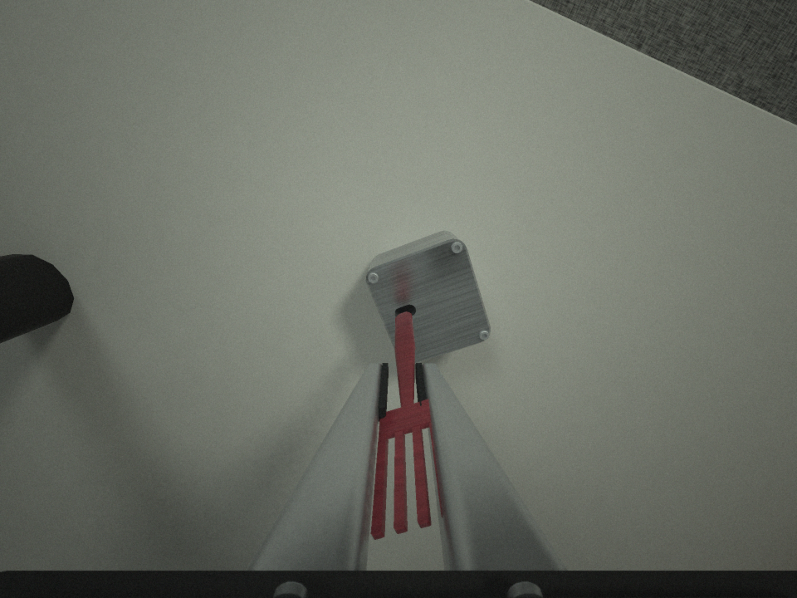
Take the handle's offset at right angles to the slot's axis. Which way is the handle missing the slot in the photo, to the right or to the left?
It's missing it to the left.

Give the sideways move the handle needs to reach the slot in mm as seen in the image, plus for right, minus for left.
+1.1 mm

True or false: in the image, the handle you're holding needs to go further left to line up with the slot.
False

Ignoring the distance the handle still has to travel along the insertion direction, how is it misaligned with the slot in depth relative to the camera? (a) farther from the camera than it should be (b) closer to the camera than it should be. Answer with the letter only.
b

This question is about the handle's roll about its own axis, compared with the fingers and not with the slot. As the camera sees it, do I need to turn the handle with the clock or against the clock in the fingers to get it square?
with
